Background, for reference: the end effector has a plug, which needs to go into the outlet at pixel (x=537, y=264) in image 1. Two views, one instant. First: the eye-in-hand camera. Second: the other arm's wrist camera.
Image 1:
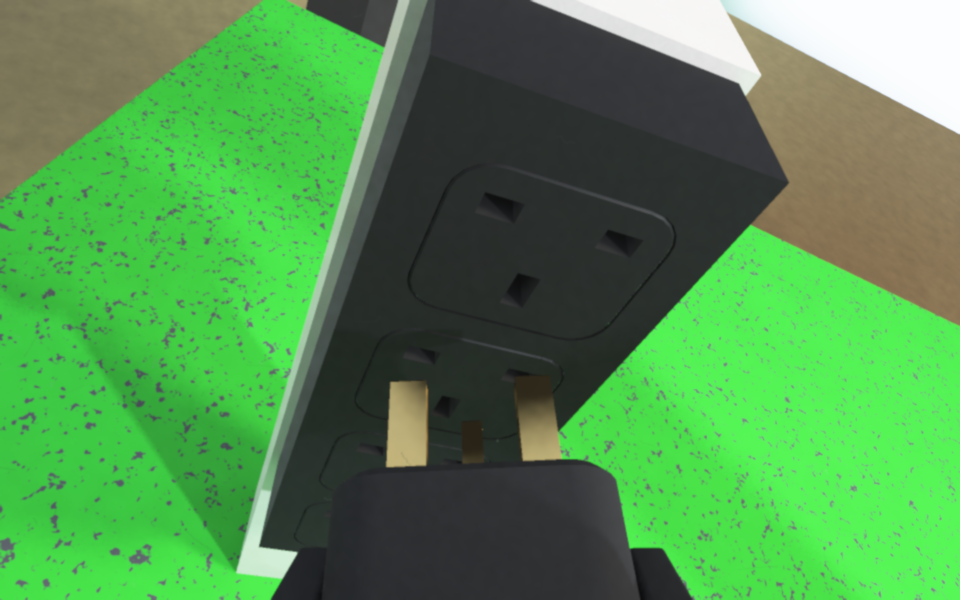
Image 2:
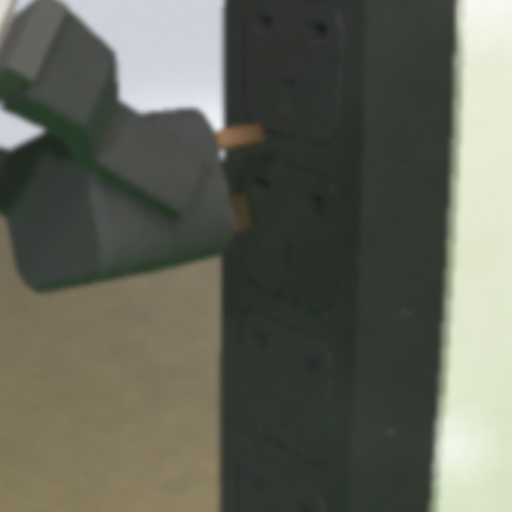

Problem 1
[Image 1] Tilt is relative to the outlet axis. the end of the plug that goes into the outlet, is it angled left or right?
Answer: left

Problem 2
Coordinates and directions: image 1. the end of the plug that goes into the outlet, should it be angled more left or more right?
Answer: right

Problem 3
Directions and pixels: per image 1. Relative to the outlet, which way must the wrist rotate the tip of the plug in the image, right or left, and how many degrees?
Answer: Right, 3 degrees

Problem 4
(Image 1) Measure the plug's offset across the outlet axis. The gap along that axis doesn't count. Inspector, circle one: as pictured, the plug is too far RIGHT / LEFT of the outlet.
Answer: Left

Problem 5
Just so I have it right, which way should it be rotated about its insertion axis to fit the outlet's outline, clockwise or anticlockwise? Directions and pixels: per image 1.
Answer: Clockwise

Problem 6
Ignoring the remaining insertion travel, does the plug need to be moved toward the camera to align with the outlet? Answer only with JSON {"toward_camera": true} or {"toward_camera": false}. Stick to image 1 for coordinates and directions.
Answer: {"toward_camera": true}

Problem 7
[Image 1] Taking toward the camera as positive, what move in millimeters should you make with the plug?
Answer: 25 mm
